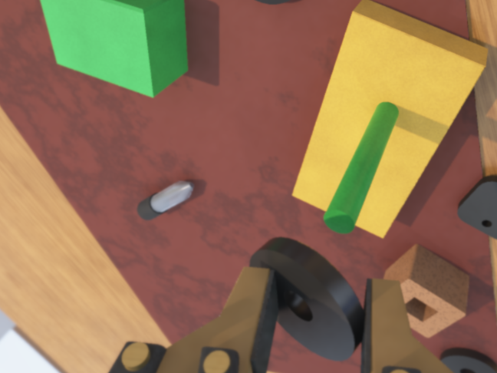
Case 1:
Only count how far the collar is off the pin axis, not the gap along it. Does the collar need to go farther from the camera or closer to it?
Closer to the camera, by 8 mm.

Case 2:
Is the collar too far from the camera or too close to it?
Too far from the camera, by 8 mm.

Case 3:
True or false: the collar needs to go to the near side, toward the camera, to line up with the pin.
True

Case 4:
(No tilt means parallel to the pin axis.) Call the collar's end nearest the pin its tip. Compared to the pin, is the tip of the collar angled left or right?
Right.

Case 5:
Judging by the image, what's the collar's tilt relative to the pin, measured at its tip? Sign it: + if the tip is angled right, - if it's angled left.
17.9°

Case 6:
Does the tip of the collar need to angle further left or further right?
Further left
